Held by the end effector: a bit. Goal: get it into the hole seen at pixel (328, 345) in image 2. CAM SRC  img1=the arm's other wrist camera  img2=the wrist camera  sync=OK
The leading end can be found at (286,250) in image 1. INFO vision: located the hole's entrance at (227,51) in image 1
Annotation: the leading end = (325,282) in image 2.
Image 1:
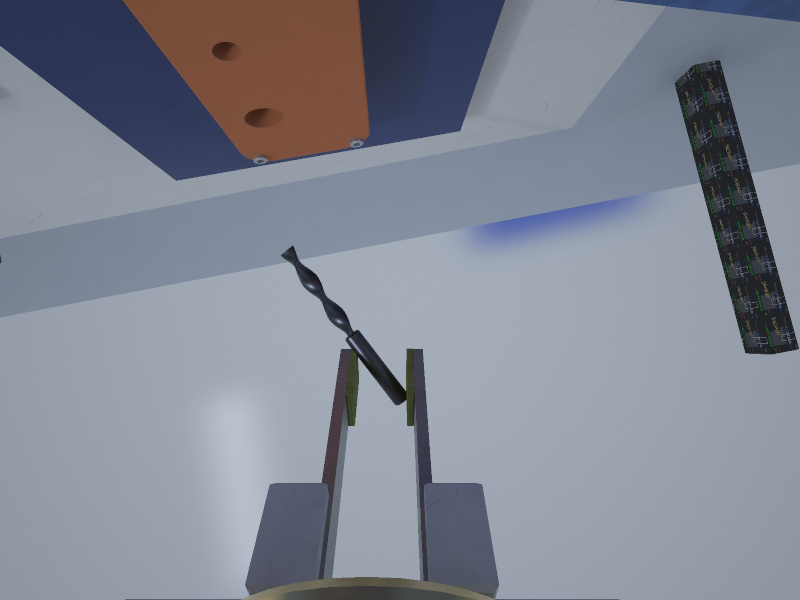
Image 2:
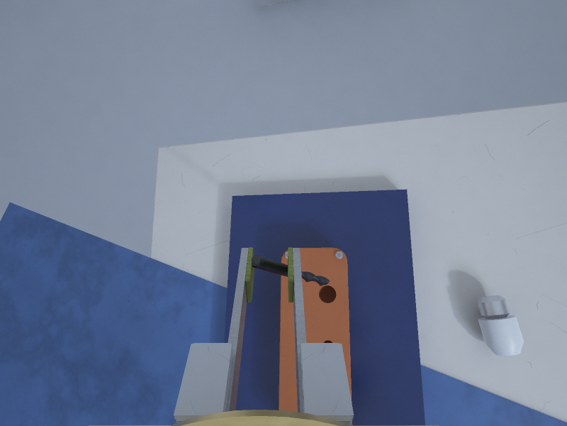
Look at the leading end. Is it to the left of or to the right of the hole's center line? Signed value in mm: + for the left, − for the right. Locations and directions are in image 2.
-1.8

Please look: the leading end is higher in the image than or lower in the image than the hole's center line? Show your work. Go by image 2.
Leading end at (325,282), hole at (328,345)
Gap along the axis ≈ 41.5 mm
Pushed straight in, it lands at (328,283)
Its miss has a component of 62.0 px toward the top of the picture
Scale that way ≈ 1.54 px/mm
Offset = 62.0 / 1.54 = 40.3 mm
=> higher

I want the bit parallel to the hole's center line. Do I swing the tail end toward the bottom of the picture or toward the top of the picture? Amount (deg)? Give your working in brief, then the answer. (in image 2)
Leading end at (325,282)
50 mm back along its center line: (271,266)
If it were straight, that would be at (319,279)
The difference has a component of 14.7 px toward the top of the picture
At about 2.28 px/mm, that's 14.7 / 2.28 = 6.4 mm
Its tail end leans asin(6.4 / 50) = 7° that way, so its leading end points toward the bottom of the picture
=> down, 7 deg

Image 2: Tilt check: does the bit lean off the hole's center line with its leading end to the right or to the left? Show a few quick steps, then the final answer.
Leading end at (325,282)
50 mm back along its center line: (271,266)
If it were straight, that would be at (319,279)
The difference has a component of 49.6 px to the left
At about 2.22 px/mm, that's 49.6 / 2.22 = 22.3 mm
Its tail end leans asin(22.3 / 50) = 26° that way, so its leading end points to the right
=> right

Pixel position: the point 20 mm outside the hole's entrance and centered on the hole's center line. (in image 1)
(239,129)

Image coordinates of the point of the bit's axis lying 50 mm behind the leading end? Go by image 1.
(381,372)

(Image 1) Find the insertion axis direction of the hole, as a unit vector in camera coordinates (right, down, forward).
[-0.19, -0.98, 0.10]

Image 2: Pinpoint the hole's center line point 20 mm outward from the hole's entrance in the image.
(326,351)

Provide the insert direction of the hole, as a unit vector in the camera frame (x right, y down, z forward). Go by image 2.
[0.19, 0.24, 0.95]

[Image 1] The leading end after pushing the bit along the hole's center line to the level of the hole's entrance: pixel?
(266,129)

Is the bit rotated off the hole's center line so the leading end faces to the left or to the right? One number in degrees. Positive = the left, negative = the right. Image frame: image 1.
28

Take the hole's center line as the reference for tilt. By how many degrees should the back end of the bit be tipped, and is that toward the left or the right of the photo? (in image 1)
28°, toward the left.
